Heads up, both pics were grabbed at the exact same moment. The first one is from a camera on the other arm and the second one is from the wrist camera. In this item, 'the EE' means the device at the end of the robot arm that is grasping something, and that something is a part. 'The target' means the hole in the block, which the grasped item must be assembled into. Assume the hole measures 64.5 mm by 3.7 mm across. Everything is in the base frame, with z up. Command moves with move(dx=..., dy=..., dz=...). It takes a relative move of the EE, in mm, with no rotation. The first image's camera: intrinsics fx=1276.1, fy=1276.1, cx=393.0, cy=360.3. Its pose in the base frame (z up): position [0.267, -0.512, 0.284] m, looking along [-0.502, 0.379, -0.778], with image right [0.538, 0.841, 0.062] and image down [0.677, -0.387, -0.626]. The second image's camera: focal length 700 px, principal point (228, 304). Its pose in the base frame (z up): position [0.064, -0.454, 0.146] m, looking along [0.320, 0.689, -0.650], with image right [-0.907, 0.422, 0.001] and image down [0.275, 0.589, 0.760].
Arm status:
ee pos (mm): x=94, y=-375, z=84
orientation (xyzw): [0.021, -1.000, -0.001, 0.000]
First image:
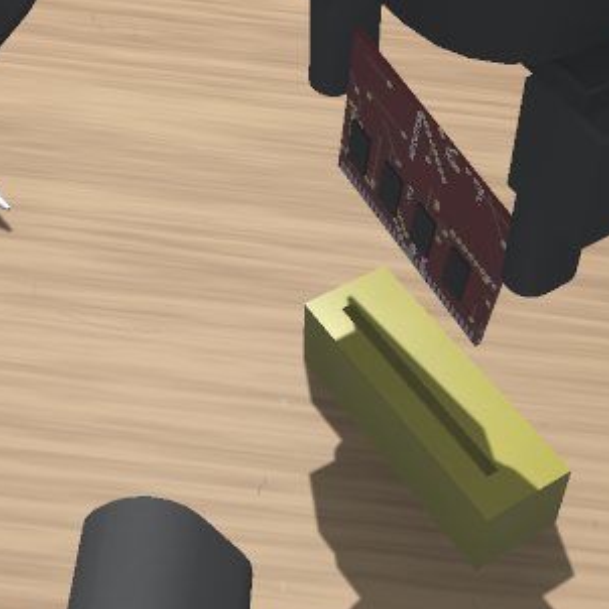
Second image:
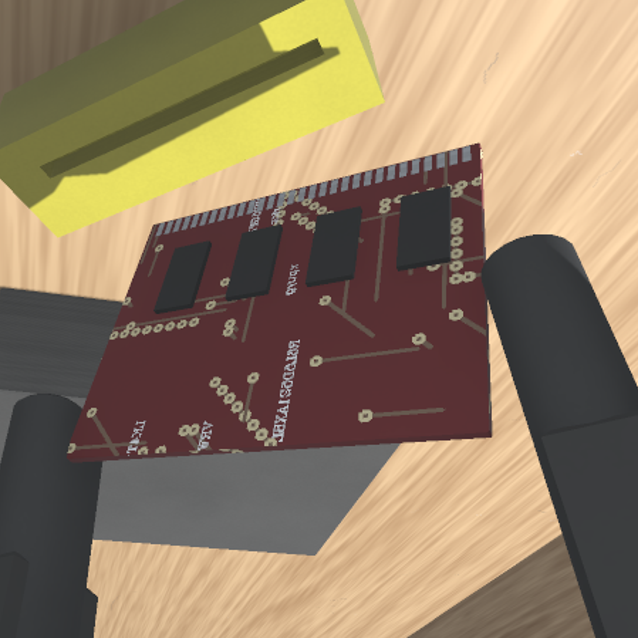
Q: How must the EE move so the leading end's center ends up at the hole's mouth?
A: move(dx=22, dy=-9, dz=-25)
